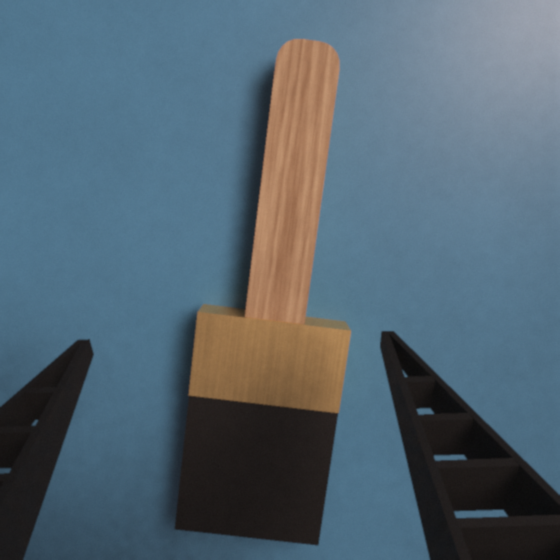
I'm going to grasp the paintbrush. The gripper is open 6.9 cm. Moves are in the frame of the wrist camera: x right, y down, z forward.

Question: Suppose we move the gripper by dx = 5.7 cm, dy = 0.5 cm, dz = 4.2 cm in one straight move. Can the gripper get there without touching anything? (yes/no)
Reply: no

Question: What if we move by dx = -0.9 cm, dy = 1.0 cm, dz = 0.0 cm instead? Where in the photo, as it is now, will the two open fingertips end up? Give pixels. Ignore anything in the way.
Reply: [55, 387] and [344, 379]
